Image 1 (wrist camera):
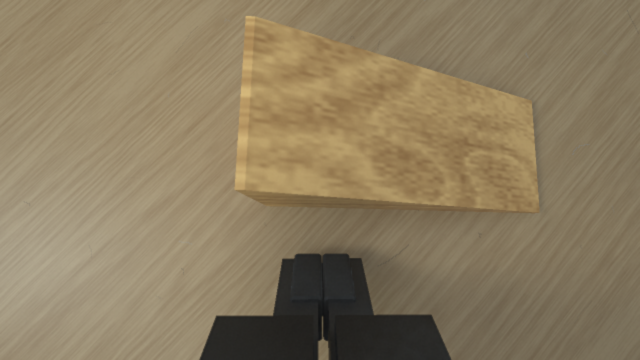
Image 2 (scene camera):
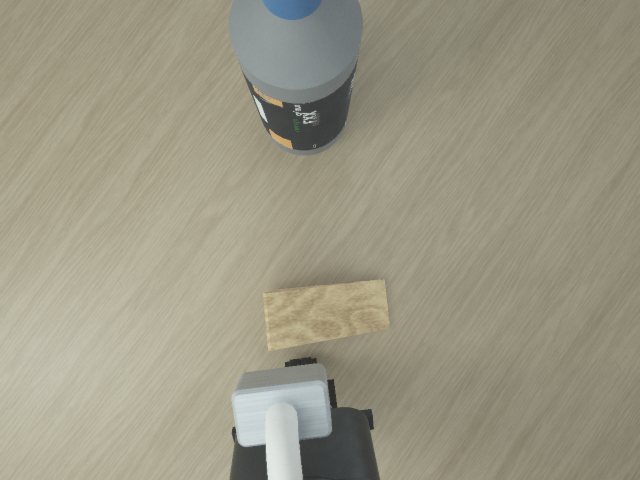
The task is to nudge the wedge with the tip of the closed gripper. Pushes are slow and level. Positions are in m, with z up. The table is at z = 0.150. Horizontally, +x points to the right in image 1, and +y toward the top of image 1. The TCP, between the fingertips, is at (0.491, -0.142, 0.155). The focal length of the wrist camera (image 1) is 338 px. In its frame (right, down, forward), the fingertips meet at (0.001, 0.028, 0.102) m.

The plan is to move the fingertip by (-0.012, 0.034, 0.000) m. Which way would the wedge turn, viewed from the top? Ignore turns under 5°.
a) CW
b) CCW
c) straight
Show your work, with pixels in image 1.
The push goes from (321, 272) to (282, 163).
In image 1, it goes mostly up.
The center of mass is at (369, 140). Projected to the push's height, it's at (364, 149).
The push's line passes left of the center of mass.
Pushing up, left of the center of mass, turns it clockwise.
Answer: a
